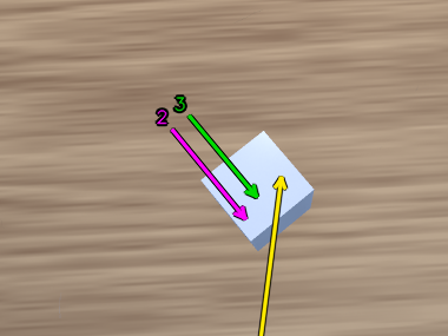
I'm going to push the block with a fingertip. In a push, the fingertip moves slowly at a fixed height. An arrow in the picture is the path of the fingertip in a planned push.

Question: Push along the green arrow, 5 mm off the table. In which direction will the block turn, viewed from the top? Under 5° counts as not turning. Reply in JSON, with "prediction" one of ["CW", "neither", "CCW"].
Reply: {"prediction": "neither"}
